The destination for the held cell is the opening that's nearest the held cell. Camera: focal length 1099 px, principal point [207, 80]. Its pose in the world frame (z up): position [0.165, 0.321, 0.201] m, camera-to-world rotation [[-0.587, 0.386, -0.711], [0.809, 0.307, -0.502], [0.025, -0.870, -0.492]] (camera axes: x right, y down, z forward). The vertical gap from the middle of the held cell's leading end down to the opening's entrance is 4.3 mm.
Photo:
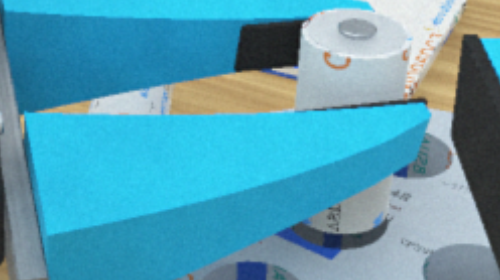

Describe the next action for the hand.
It's lined up and straight, so push it straight in.
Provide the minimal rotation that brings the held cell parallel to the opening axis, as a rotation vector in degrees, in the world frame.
[0, 0, 0]
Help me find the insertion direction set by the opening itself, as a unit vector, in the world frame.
[0.00, 0.00, -1.00]
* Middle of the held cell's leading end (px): [337, 204]
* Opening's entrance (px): [336, 217]
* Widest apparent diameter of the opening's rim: 102 px
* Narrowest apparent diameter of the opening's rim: 60 px
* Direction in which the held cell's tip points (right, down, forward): [-0.03, 0.87, 0.49]
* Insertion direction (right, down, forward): [-0.02, 0.87, 0.49]
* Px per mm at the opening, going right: 3.9
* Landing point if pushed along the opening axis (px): [336, 217]
